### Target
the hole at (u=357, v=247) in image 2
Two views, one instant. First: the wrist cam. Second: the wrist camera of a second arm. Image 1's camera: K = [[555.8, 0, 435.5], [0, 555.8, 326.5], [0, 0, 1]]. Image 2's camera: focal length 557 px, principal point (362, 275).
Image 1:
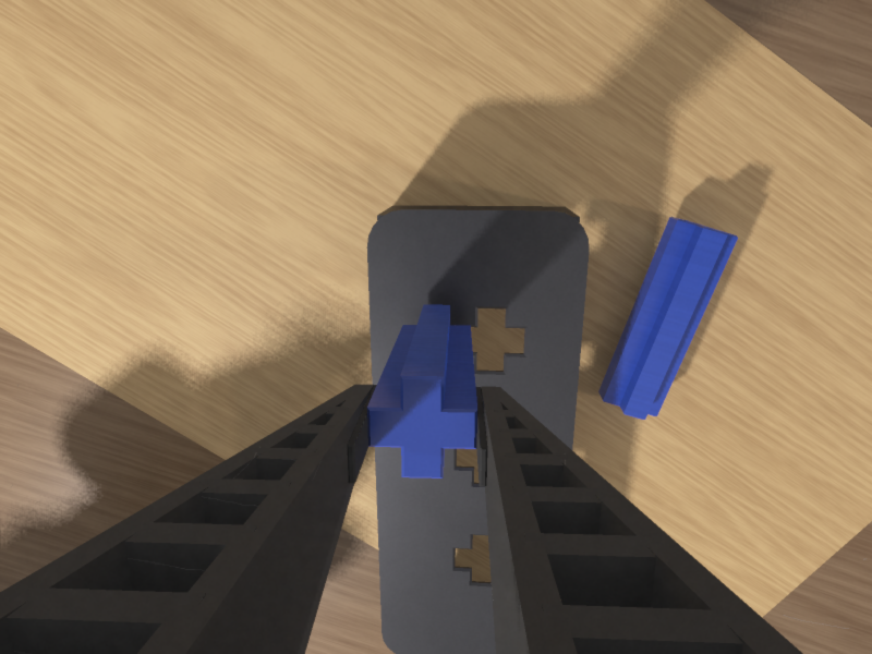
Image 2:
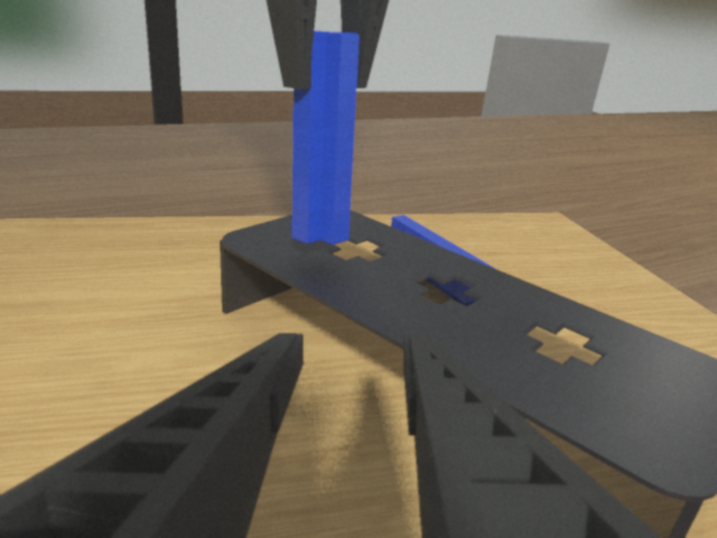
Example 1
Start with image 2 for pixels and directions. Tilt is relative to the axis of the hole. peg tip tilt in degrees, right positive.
2
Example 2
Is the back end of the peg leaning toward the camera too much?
No
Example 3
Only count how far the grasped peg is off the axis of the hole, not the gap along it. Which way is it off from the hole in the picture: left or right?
Left
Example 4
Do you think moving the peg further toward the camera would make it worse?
Yes
